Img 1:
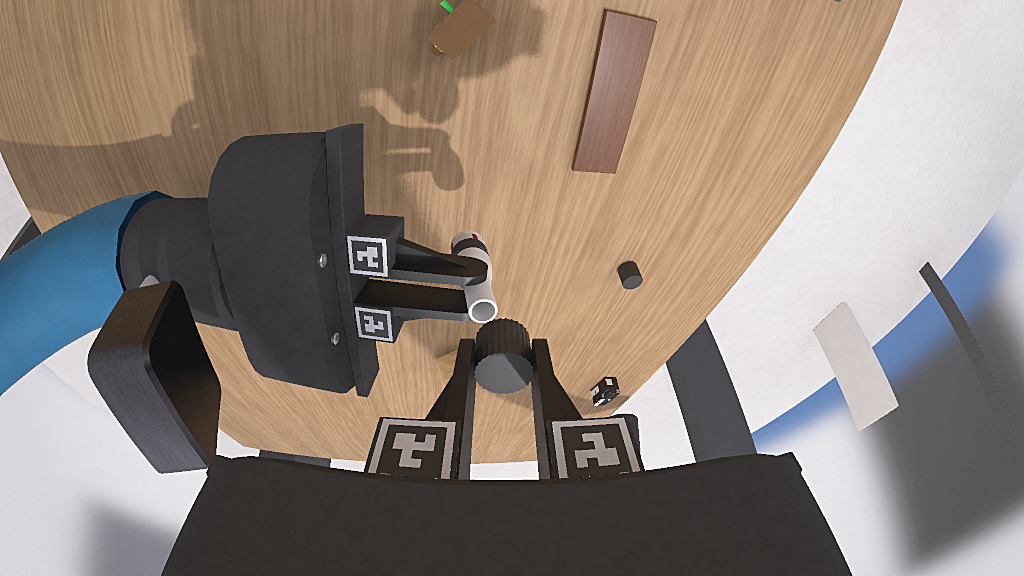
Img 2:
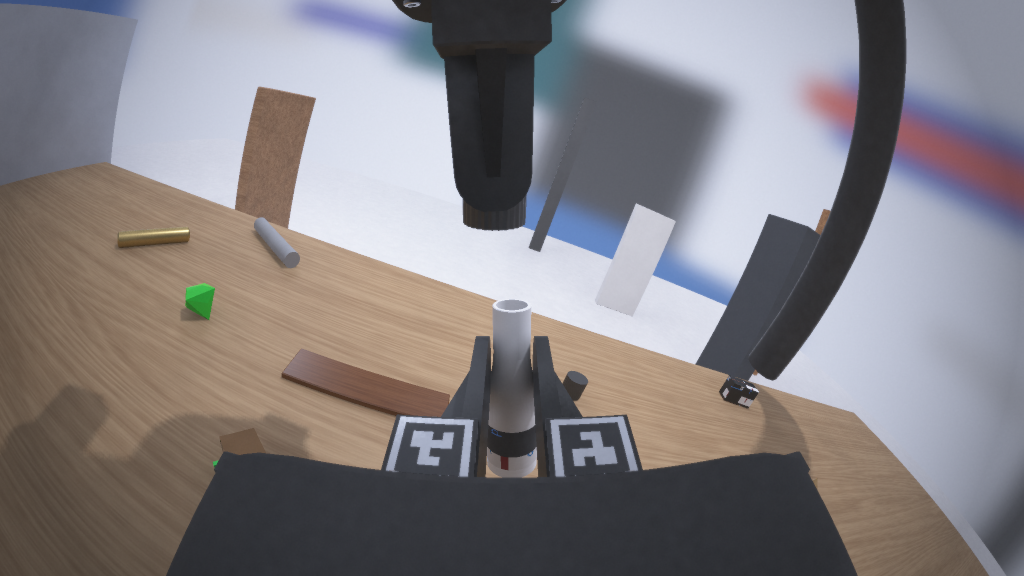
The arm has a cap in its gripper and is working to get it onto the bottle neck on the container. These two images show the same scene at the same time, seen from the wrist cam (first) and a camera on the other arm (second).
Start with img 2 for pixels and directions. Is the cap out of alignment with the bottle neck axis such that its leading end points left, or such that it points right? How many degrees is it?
2 degrees left
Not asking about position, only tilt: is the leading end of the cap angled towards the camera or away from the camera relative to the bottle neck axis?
Away
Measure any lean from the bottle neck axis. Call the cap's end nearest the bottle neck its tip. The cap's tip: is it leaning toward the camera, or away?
away
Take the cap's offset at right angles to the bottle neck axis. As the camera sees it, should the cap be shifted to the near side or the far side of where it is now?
the near side
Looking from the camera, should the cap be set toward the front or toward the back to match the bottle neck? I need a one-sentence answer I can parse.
It should be set toward the front.
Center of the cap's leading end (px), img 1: (502, 339)
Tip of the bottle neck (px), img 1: (483, 311)
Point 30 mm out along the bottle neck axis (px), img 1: (497, 368)
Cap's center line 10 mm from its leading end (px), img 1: (503, 362)
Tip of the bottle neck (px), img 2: (511, 304)
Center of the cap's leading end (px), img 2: (494, 221)
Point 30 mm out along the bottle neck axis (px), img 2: (511, 191)
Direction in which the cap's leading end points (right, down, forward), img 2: [-0.03, 0.90, 0.43]
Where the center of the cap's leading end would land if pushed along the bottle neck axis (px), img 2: (495, 301)
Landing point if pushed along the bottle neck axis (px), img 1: (491, 300)
